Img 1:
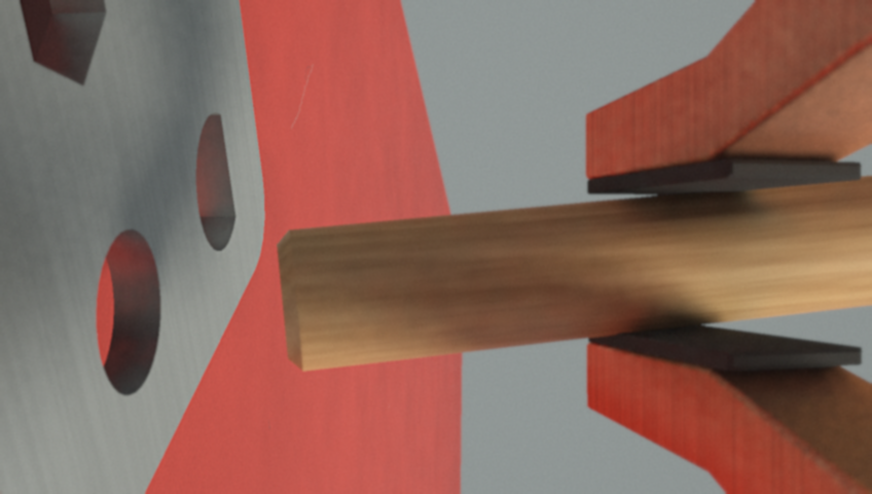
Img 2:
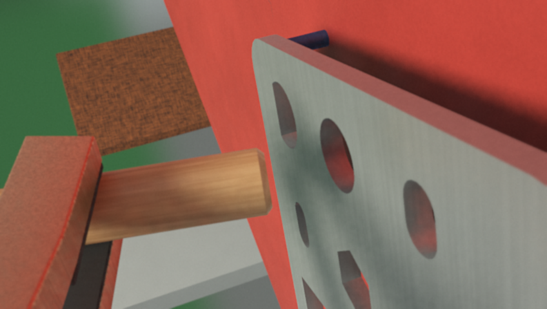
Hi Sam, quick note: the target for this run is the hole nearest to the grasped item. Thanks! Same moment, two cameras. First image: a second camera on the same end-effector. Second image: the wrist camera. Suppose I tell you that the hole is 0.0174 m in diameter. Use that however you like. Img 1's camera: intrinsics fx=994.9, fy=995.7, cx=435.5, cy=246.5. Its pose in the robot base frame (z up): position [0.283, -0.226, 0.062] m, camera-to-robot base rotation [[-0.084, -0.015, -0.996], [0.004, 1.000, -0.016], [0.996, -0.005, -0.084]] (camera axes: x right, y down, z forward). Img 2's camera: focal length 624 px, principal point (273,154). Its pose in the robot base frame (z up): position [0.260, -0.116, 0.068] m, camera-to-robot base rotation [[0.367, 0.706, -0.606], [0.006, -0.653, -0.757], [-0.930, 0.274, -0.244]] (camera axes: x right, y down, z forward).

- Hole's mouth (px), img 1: (131,311)
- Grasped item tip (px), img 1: (282,301)
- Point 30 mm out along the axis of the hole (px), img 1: (416,312)
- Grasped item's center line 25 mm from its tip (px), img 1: (517,277)
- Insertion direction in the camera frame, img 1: [-1.00, 0.00, 0.08]
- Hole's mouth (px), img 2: (336,155)
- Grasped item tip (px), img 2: (268,180)
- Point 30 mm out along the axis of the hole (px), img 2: (205,195)
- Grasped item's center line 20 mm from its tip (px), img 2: (176,195)
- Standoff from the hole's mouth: 16.1 mm
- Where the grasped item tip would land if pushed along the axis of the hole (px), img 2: (336,159)
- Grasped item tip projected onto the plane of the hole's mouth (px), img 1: (130,301)

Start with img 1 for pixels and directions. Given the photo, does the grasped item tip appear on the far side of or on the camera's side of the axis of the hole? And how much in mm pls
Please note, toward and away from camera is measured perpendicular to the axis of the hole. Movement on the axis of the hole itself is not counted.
0.2 mm to the camera's side

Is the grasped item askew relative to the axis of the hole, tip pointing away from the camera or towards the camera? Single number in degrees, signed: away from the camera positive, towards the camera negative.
-14

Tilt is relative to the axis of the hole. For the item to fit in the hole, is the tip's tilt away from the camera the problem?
No

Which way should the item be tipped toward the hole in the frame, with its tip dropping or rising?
rising

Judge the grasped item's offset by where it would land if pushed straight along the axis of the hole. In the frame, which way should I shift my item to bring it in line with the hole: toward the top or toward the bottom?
bottom

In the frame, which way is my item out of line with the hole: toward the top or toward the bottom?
top

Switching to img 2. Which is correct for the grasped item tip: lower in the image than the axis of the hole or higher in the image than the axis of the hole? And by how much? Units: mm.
0.8 mm lower

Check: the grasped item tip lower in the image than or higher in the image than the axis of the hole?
Lower
